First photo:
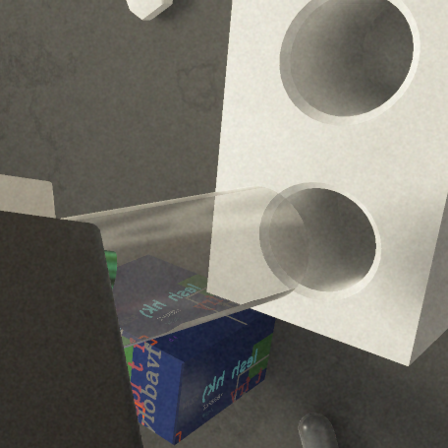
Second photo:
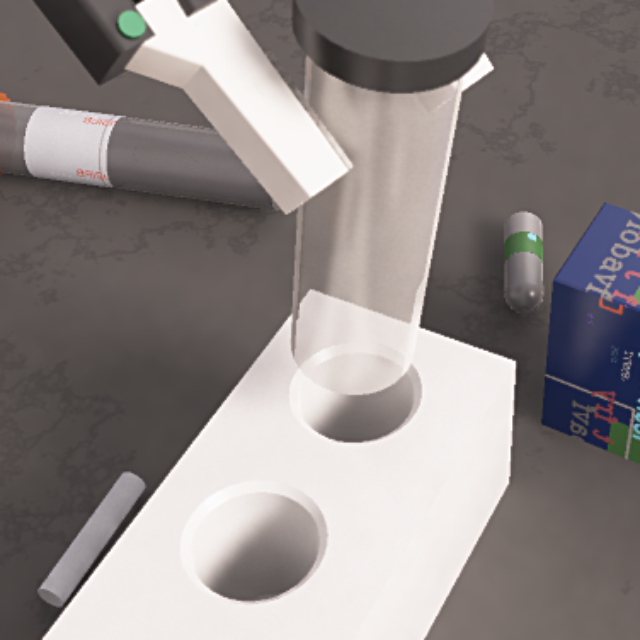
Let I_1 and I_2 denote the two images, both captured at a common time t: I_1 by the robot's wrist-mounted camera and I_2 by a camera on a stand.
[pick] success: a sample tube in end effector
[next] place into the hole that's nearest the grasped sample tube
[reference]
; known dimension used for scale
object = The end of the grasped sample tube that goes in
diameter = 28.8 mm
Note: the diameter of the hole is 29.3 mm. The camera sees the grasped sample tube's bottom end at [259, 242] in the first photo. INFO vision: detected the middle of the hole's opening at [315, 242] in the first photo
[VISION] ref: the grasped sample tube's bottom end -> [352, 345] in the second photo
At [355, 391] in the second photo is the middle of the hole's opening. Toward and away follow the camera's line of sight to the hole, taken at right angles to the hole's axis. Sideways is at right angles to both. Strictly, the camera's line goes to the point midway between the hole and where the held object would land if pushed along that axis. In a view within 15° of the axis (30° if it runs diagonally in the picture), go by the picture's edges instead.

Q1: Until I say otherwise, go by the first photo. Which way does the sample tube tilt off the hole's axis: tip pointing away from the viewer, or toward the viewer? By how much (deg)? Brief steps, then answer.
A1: If it were straight, the sample tube would be seen about 34° from end-on
It's seen about 40° from end-on
Its tail end leans 40 - 34 = 6° away from the viewer, so its tip points toward the viewer
=> 6° toward
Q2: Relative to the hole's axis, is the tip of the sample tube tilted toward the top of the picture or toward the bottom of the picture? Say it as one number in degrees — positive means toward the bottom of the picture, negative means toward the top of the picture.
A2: +8
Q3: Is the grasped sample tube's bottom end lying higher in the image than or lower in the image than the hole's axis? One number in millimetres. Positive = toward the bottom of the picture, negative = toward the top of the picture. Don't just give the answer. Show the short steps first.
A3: Tip at [259, 242], hole at [315, 242]
Gap along the axis ≈ 24.0 mm
Pushed straight in, it lands at [306, 221]
Its miss has a component of 23.1 px toward the top of the picture
Scale that way ≈ 3.75 px/mm
Offset = 23.1 / 3.75 = 6.2 mm
=> -6.2
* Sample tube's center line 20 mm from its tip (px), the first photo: [202, 256]
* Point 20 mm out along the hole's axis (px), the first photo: [278, 261]
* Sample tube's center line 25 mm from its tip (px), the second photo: [360, 279]
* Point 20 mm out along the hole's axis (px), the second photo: [351, 337]
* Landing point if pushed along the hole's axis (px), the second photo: [357, 410]
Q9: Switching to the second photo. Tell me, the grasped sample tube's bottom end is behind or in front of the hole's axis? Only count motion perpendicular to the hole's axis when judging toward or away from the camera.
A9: In front
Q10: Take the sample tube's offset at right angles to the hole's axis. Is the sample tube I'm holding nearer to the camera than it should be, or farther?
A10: It's nearer than it should be.
